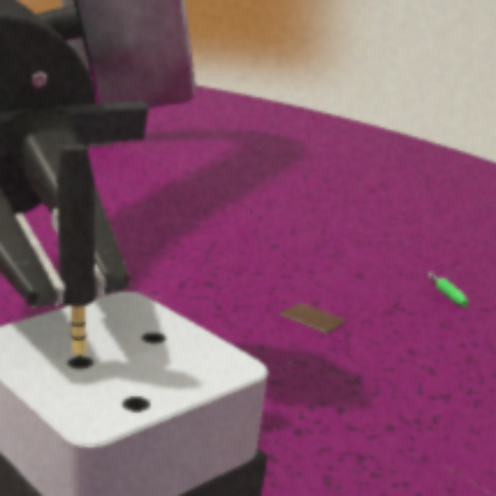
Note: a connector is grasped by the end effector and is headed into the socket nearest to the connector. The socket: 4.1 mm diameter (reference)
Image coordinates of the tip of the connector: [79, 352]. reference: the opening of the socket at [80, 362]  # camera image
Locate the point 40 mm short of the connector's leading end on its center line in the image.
[75, 189]
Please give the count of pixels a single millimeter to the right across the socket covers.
4.2
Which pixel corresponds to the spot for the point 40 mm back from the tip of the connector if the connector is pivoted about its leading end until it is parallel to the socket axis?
[75, 189]
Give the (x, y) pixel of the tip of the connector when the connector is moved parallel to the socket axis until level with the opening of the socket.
[79, 362]
